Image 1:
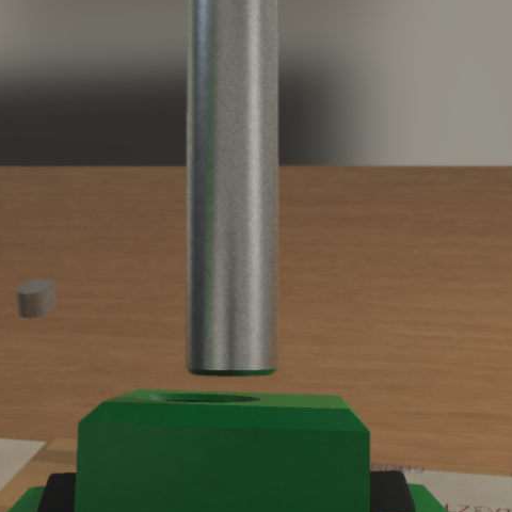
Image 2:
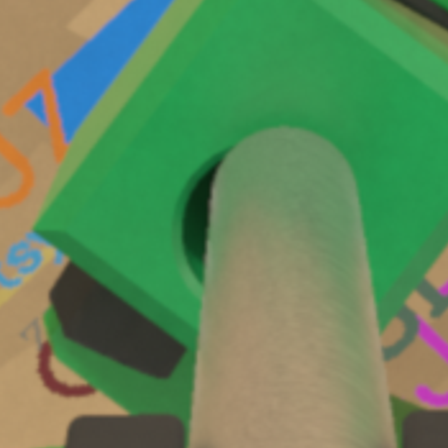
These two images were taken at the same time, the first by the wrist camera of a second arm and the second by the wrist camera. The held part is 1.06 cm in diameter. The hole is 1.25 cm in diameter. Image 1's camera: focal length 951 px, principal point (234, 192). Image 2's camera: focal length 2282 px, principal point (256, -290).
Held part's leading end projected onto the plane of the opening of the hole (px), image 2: (284, 188)
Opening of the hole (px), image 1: (198, 397)
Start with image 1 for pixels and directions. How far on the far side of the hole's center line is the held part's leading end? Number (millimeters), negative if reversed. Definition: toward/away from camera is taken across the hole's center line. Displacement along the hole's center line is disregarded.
1
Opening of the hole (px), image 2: (264, 233)
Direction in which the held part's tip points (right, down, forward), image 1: [0.00, 0.99, -0.13]
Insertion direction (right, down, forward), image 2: [0.01, -0.01, 1.00]
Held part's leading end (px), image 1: (231, 373)
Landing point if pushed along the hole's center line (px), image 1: (231, 398)
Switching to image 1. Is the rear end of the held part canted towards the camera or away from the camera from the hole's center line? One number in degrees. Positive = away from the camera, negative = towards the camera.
-1.2
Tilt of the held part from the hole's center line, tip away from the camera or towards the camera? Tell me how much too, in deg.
1.2° away
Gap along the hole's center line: 3 mm
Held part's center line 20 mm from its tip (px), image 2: (287, 276)
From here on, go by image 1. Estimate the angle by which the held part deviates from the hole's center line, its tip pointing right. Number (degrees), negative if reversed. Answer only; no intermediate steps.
1.3
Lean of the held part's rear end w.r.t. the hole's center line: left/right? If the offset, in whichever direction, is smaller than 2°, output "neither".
neither
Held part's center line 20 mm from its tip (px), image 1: (232, 196)
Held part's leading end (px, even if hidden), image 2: (284, 196)
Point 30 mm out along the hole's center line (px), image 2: (261, 351)
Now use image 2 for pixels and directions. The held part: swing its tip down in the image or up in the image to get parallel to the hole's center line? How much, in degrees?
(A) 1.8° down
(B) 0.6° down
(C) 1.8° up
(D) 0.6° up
A
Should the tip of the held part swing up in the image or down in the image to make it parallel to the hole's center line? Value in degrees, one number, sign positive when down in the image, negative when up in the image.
1.8
